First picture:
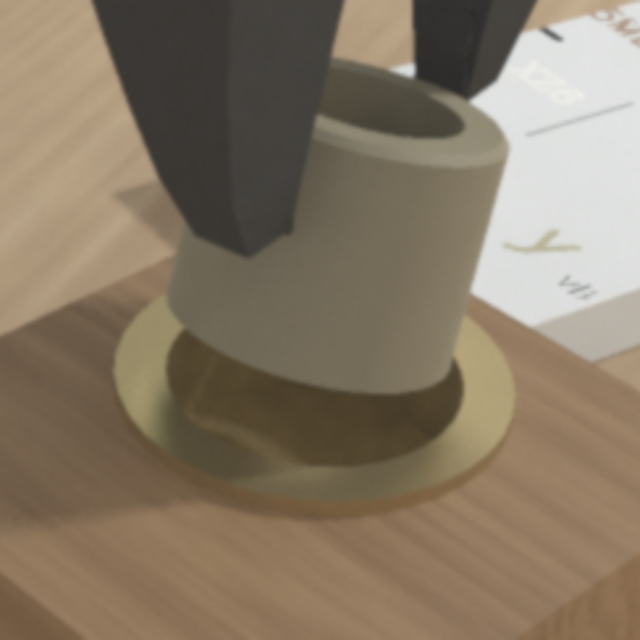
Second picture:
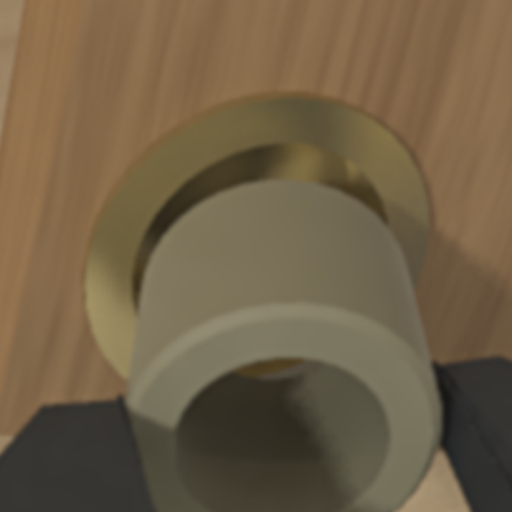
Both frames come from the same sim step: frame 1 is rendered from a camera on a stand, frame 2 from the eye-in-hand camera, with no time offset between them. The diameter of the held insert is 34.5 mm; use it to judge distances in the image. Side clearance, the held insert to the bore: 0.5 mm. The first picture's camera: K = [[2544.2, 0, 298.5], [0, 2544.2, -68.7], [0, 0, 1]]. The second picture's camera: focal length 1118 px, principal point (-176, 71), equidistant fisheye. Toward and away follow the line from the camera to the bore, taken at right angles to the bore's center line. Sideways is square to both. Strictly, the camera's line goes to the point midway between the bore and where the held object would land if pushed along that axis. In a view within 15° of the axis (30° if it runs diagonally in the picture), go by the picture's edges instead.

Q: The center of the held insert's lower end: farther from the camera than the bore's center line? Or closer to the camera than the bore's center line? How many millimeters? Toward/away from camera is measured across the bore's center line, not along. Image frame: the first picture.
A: Farther, 0.9 mm

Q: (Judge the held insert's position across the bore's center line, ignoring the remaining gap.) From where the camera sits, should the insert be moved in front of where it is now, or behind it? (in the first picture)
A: in front

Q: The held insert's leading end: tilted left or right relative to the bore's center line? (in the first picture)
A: Left

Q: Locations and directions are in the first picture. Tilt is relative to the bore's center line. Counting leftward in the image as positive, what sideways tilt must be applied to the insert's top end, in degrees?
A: 9°

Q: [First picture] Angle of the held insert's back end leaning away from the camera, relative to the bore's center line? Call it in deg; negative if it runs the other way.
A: 13

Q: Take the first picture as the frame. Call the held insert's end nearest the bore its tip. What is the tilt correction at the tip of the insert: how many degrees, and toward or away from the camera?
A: 13° away from the camera
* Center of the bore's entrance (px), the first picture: (315, 374)
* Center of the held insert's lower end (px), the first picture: (308, 326)
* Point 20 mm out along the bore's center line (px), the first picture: (329, 230)
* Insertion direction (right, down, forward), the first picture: [-0.08, 0.90, 0.43]
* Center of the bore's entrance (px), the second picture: (264, 268)
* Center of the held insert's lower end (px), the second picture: (275, 303)
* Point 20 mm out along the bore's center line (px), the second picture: (312, 358)
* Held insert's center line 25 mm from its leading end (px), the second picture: (280, 427)
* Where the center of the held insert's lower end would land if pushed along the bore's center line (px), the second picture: (262, 278)
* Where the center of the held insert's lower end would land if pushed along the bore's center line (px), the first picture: (304, 368)

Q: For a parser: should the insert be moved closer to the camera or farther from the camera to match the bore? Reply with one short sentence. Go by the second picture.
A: It should be moved closer to the camera.

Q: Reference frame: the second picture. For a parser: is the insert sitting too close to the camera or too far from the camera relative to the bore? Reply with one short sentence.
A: It is too far from the camera.
